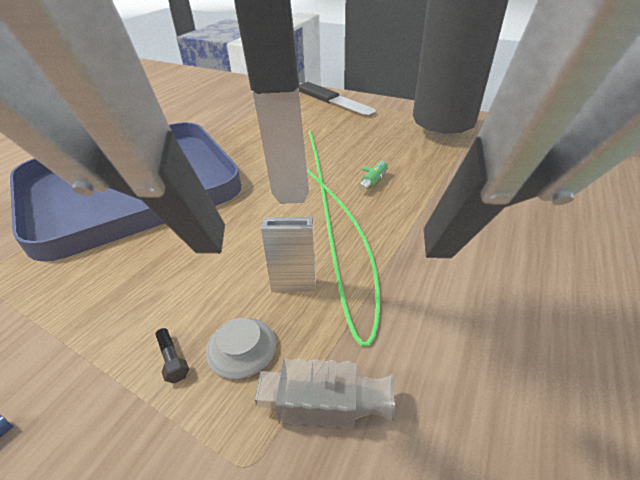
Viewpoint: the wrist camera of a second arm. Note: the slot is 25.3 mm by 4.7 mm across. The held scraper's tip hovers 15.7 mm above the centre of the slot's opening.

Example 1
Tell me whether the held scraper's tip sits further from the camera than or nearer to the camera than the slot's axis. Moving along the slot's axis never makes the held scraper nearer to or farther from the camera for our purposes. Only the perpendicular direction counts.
nearer
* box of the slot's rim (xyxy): [266, 219, 307, 224]
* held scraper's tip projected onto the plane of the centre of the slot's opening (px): (293, 223)
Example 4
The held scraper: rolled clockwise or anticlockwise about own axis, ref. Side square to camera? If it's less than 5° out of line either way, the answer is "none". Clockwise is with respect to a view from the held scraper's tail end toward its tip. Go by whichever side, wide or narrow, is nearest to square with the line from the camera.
clockwise
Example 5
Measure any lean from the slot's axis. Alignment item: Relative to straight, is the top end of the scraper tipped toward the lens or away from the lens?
The top end is tipped 2.2° toward the lens.
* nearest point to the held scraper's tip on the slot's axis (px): (285, 201)
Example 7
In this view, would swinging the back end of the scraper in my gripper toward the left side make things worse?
Yes
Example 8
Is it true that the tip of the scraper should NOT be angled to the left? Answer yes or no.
no
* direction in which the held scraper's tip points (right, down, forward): [0.05, 0.72, 0.69]
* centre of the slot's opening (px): (287, 222)
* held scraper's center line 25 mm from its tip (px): (286, 167)
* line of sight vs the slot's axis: 51.6°
